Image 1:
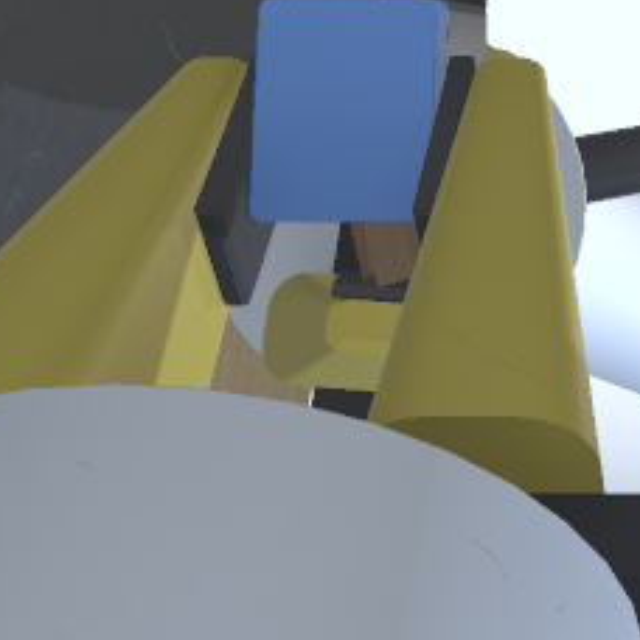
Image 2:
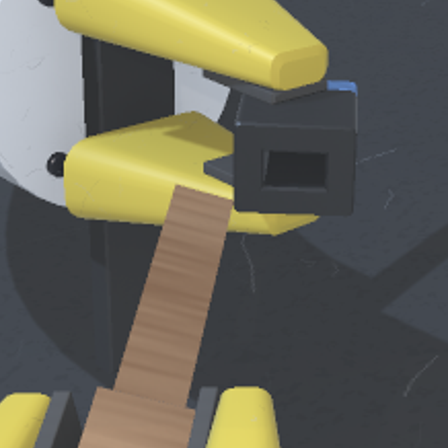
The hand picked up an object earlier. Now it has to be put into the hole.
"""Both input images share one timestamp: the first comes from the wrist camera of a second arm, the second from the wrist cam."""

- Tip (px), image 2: (200, 205)
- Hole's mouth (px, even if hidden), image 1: (407, 103)
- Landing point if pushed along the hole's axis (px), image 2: (206, 184)
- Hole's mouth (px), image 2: (294, 171)
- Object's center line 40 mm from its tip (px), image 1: (400, 223)
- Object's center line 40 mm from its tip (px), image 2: (152, 385)
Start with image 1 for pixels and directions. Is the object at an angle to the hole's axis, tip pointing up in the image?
Yes
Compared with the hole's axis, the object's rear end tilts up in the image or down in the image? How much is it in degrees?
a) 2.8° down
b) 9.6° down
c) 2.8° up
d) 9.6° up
a
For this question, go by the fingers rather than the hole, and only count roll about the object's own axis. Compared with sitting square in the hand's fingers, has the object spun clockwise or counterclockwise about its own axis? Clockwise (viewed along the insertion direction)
Clockwise
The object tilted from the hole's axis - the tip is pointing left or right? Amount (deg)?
Right, 12.5°
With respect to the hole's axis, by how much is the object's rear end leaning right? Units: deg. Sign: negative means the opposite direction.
-12.5
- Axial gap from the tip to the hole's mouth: 8.6 mm
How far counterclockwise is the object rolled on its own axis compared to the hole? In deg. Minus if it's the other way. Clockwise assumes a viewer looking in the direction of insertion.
-15.7
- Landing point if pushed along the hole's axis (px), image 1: (373, 245)
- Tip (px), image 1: (394, 237)
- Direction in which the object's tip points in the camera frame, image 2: [-0.04, -0.59, 0.81]
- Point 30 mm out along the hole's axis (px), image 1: (466, 99)
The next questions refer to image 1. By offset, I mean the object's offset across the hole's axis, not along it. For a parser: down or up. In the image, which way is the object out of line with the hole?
down
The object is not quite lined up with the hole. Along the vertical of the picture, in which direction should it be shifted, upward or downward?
Upward
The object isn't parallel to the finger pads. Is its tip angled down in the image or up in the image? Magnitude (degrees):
0.0°
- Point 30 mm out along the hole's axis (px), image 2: (285, 251)
